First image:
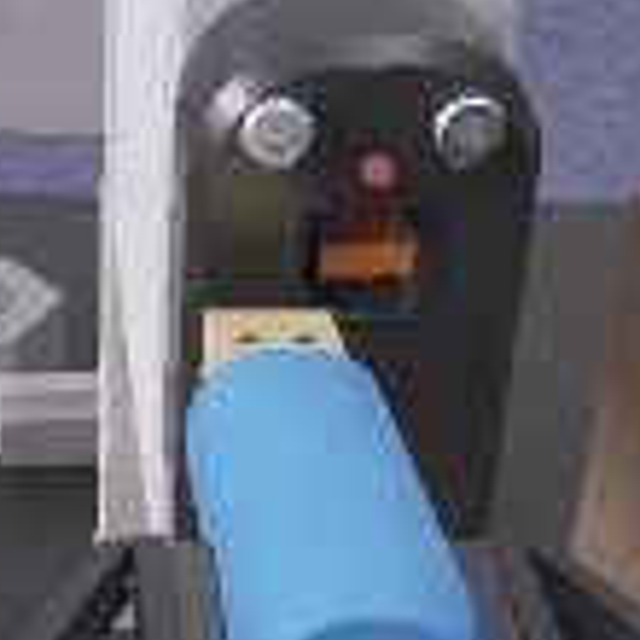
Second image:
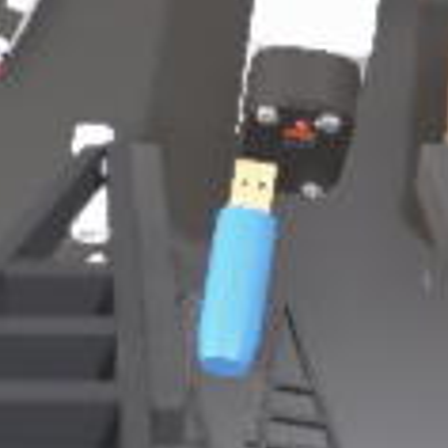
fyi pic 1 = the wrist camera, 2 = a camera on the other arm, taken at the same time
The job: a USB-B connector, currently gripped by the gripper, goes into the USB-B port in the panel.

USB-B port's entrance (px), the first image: (368, 265)
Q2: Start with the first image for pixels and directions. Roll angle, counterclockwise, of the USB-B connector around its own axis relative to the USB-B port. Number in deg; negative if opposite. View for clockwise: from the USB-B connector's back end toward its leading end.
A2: -1.1
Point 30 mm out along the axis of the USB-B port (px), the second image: (279, 270)
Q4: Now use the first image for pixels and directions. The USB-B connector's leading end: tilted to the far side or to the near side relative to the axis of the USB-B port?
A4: Far side
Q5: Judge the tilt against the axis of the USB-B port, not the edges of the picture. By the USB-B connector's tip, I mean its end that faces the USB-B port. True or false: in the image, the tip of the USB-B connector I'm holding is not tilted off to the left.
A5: False
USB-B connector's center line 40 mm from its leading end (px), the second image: (228, 339)
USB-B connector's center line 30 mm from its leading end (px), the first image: (323, 555)
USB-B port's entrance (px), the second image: (297, 138)
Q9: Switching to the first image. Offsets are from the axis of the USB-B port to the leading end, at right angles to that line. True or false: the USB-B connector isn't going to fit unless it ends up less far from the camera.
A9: True
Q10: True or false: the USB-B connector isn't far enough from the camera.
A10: False
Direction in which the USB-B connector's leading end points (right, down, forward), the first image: [0.01, -0.46, 0.89]
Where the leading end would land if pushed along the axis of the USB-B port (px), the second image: (259, 140)
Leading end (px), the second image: (254, 171)
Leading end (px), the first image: (262, 363)
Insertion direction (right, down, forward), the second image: [0.19, -0.91, 0.36]
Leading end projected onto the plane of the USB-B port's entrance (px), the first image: (251, 312)
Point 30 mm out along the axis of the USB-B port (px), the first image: (447, 499)
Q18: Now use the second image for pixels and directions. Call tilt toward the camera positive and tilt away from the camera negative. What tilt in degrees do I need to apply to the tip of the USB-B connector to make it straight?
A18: +8.4°
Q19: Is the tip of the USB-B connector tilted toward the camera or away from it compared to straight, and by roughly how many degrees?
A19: Away from the camera, 8.4°
